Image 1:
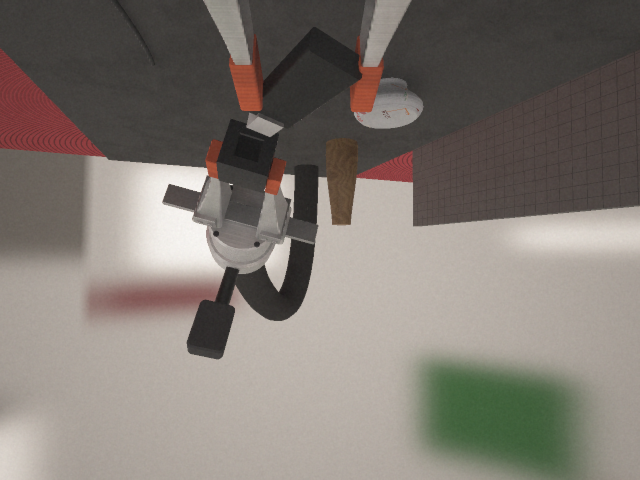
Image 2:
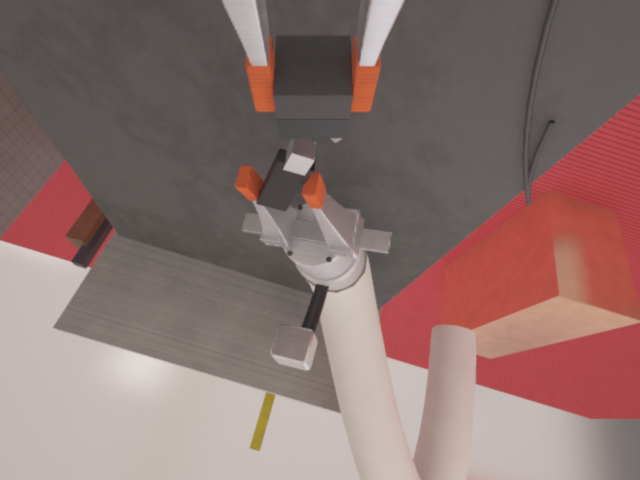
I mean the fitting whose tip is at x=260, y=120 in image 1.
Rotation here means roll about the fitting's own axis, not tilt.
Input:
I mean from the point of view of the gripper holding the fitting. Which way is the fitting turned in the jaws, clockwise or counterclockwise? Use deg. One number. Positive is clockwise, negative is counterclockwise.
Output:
10.6
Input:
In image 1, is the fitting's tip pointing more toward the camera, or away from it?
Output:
Away
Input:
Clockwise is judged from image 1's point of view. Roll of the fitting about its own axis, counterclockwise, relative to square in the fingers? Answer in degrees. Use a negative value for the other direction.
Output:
-10.6
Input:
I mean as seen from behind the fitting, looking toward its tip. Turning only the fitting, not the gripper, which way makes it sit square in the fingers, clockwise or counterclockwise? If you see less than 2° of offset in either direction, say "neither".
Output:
Counterclockwise
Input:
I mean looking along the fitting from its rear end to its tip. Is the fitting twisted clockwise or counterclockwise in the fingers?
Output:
Clockwise
